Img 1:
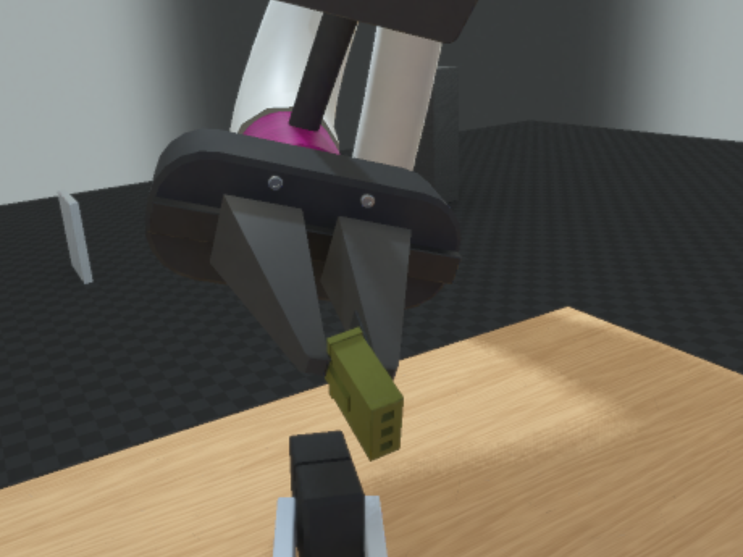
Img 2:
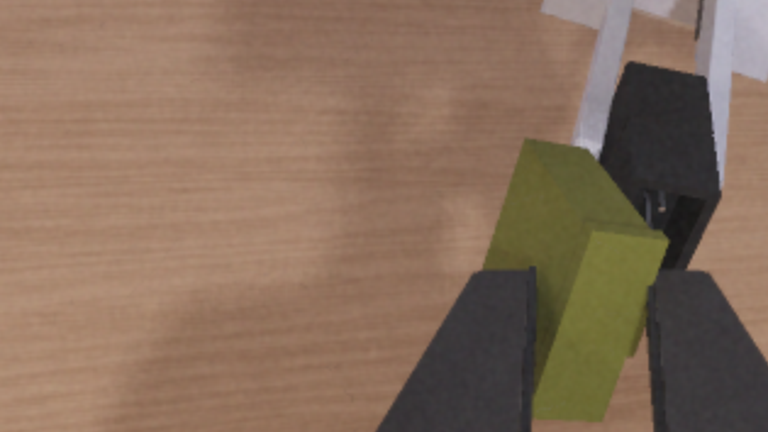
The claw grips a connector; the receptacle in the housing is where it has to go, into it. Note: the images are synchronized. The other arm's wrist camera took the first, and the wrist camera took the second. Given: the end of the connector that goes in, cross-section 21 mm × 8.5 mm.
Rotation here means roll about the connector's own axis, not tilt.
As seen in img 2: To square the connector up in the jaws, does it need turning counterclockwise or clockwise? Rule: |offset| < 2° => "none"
Counterclockwise
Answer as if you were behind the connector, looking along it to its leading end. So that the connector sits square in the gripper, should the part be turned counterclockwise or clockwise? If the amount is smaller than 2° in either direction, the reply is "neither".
Counterclockwise
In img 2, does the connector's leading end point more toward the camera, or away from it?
Away
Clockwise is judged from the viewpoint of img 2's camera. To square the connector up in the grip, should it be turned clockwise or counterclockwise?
Counterclockwise
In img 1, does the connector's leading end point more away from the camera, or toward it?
Toward
